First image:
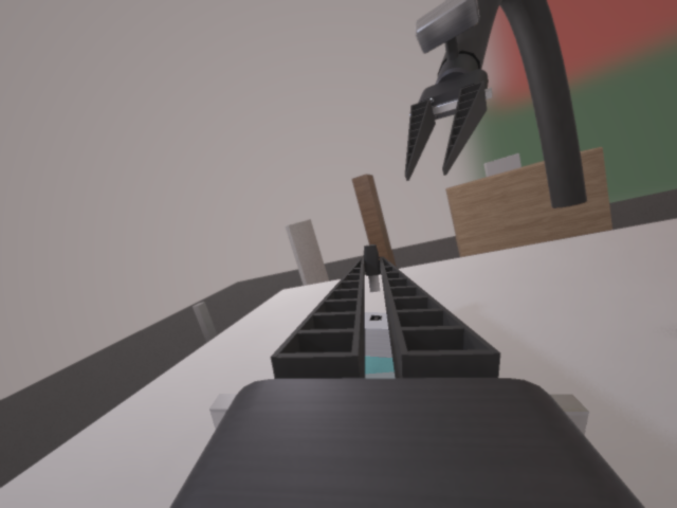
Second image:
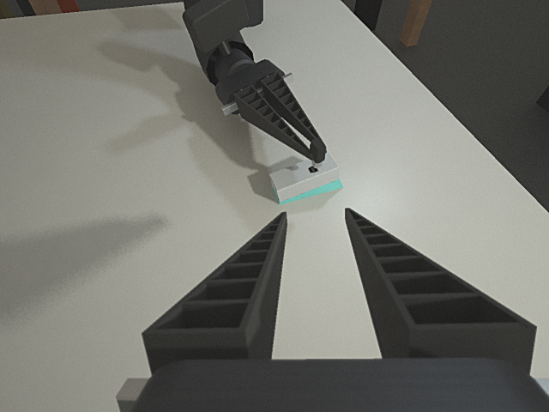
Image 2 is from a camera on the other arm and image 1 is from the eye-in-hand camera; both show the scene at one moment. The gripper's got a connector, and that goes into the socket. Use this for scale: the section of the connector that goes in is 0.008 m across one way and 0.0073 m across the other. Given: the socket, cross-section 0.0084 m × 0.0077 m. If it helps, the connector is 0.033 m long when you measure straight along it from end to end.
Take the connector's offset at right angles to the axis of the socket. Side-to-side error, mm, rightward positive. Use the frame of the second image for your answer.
4 mm
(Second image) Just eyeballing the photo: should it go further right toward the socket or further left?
It should go further left.
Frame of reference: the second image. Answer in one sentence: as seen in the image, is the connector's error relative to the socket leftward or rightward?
Its error is rightward.
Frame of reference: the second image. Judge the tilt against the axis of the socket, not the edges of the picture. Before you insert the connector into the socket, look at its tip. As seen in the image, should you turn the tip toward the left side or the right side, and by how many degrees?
The right side, 5 degrees
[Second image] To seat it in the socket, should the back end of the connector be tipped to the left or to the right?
left
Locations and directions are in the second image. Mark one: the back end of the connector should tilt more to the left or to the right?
left
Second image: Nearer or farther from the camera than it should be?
nearer
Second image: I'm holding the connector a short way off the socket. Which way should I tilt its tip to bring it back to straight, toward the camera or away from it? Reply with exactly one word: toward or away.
toward
